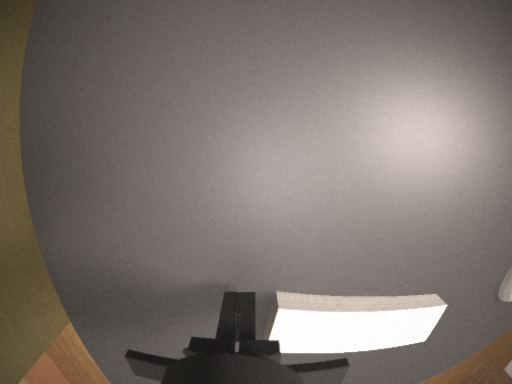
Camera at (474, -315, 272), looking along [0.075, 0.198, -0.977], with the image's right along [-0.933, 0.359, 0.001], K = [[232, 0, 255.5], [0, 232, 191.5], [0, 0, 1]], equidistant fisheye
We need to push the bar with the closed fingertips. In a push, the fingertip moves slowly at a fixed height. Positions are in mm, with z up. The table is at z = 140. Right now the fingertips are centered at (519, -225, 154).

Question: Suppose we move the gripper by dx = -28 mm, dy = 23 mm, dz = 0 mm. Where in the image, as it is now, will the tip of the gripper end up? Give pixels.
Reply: (292, 318)

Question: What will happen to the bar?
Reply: It slides along with almost no turn.

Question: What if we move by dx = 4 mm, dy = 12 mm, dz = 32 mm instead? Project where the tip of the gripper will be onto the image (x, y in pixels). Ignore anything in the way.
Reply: (239, 356)
